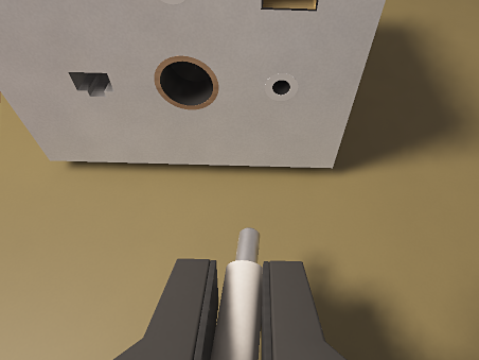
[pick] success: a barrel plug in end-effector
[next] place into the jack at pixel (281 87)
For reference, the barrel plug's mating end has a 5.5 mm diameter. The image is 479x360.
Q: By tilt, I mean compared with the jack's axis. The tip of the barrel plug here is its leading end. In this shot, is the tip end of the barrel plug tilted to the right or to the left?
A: It's tilted to the right.

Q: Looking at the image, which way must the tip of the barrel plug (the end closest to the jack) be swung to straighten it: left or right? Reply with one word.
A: left

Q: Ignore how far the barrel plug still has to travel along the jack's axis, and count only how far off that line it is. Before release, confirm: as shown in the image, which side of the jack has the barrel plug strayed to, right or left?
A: Left

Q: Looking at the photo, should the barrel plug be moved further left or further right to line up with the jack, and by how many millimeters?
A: Further right, 9.4 mm

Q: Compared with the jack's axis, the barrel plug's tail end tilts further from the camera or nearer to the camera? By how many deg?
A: Nearer, 6°

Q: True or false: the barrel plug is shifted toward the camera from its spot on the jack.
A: False

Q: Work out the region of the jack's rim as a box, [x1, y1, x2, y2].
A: [272, 80, 290, 94]

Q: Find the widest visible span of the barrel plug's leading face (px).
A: 14 px

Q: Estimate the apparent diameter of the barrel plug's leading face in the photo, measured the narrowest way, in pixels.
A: 8 px

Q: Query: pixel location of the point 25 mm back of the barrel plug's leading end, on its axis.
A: (237, 333)

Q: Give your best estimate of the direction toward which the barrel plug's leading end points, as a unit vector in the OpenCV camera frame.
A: [0.09, -0.68, 0.72]

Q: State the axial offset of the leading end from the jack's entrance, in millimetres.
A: 43.8 mm

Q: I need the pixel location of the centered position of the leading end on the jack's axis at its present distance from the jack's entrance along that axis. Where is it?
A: (288, 201)

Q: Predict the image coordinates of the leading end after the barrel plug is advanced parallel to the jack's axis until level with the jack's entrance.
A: (253, 121)

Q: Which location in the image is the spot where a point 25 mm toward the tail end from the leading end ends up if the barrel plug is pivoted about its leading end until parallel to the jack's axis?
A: (246, 337)
